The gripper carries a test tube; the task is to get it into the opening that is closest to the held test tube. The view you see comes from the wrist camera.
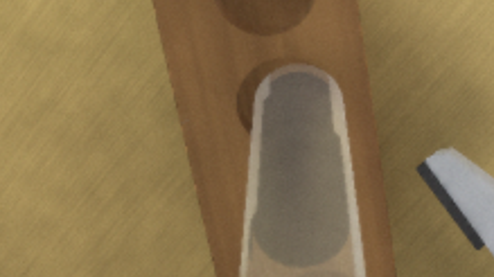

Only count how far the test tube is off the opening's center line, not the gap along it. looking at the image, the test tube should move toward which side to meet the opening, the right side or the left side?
the left side
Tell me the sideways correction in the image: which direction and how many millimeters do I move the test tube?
Left, 3.0 mm
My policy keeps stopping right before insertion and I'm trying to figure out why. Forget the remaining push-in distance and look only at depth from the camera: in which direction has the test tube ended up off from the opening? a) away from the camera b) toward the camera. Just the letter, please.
b
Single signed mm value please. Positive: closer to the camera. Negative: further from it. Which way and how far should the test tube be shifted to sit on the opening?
-1.1
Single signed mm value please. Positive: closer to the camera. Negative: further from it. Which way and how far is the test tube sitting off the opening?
1.1
